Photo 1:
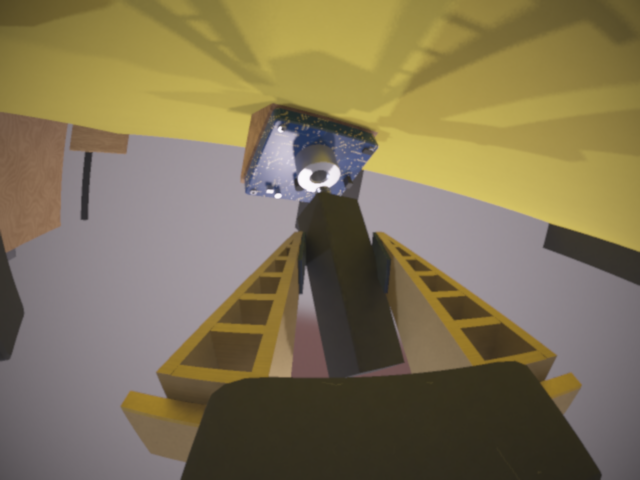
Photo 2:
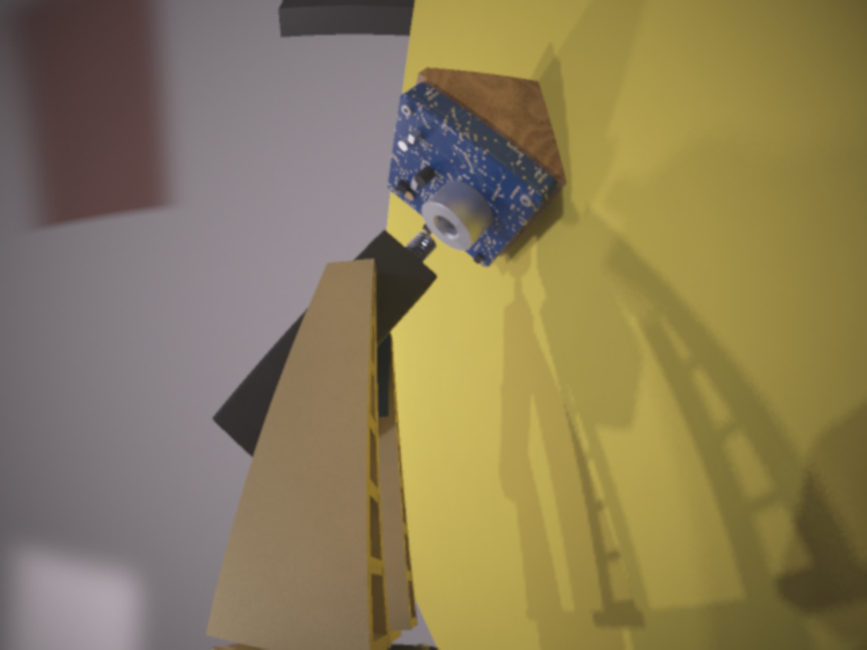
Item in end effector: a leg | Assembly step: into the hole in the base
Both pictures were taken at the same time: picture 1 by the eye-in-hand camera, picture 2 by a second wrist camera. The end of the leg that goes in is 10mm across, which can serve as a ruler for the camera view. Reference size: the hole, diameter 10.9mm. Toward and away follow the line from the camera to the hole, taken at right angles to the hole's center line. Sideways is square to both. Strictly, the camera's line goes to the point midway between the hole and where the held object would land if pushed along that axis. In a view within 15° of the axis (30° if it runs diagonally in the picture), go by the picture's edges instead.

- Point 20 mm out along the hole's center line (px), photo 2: (414, 259)
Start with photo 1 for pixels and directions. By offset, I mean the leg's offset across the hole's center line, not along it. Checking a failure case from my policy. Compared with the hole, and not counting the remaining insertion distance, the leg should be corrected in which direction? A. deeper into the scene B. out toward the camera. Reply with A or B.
B
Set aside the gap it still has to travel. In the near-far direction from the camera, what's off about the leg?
It's too far from the camera.
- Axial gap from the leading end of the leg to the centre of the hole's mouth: 9.0 mm
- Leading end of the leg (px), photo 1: (322, 190)
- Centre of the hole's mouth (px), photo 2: (445, 227)
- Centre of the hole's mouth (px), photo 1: (319, 177)
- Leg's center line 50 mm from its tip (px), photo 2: (344, 329)
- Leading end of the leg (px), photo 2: (428, 239)
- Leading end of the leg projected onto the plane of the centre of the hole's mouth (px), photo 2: (441, 225)
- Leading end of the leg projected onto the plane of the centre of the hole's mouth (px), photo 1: (319, 179)
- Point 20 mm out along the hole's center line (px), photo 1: (326, 202)
